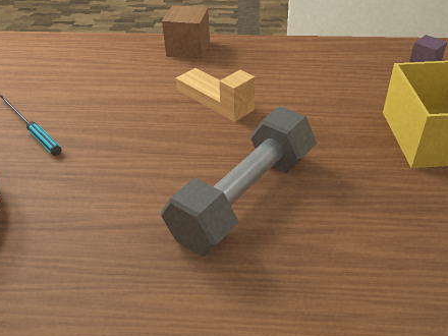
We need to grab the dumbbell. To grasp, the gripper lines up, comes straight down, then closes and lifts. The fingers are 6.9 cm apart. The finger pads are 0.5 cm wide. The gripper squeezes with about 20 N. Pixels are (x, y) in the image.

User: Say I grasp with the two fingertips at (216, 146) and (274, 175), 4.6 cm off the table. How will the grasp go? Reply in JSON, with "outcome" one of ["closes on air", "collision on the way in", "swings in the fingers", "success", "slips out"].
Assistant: {"outcome": "closes on air"}
